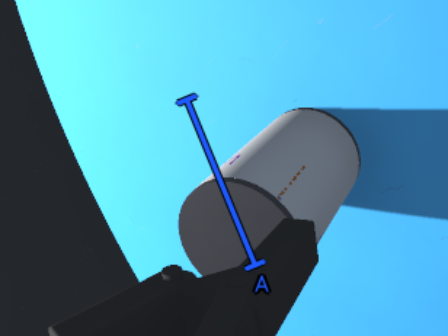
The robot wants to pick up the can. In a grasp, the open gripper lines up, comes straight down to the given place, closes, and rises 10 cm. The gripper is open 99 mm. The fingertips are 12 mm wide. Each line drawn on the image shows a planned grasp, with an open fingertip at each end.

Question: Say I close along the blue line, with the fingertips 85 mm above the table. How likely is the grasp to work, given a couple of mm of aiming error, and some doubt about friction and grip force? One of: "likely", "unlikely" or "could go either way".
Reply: unlikely
